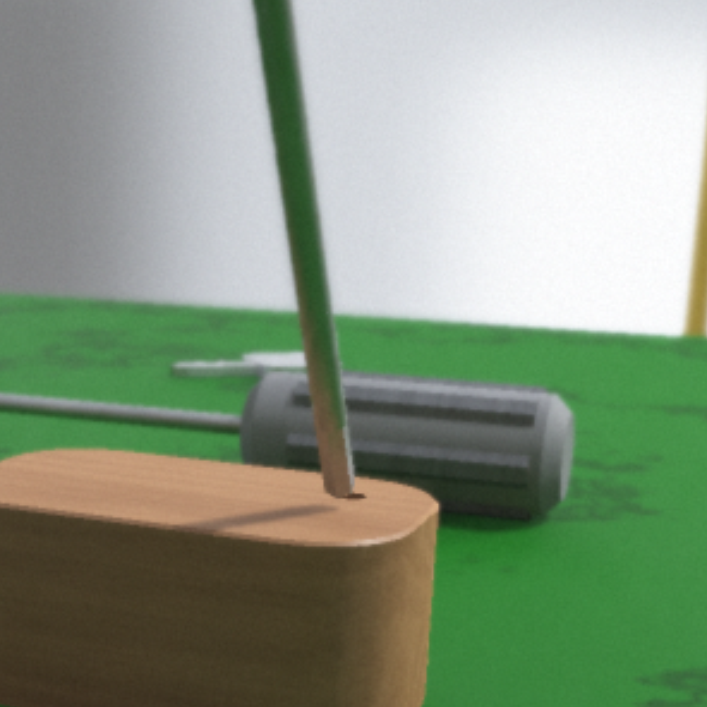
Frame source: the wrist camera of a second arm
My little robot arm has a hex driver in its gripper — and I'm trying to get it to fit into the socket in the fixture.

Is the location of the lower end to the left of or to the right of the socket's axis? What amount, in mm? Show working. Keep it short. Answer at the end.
Lower end at (340, 488), socket at (350, 496)
Gap along the axis ≈ 2.1 mm
Pushed straight in, it lands at (339, 507)
Its miss has a component of 11.1 px left
Scale that way ≈ 8.74 px/mm
Offset = 11.1 / 8.74 = 1.3 mm
Answer: Left, 1.3 mm
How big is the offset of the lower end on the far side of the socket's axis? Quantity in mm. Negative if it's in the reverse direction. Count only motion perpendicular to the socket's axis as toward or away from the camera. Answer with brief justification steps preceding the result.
Lower end at (340, 488), socket at (350, 496)
Gap along the axis ≈ 2.1 mm
Pushed straight in, it lands at (339, 507)
Its miss has a component of 11.5 px to the near side
Scale that way ≈ 2.01 px/mm
Offset = 11.5 / 2.01 = 5.7 mm
Answer: -5.7
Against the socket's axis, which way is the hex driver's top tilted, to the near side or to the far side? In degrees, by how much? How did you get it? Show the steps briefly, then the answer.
If it were straight, the hex driver would be seen about 77° from end-on
It's seen about 47° from end-on
Its top leans 77 - 47 = 30° to the near side, so its lower end points to the far side
Answer: Near side, 30 degrees
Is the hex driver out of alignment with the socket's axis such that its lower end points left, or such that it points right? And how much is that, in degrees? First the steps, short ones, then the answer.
Lower end at (340, 488)
50 mm back along its center line: (284, 89)
If it were straight, that would be at (364, 23)
The difference has a component of 70.4 px left
At about 10.23 px/mm, that's 70.4 / 10.23 = 6.9 mm
Its top leans asin(6.9 / 50) = 8° that way, so its lower end points right
Answer: Right, 8 degrees
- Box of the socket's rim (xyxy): [335, 492, 366, 499]
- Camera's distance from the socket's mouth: 18.8 cm
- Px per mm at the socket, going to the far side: 2.0
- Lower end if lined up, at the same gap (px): (351, 478)
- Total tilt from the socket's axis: 31 degrees
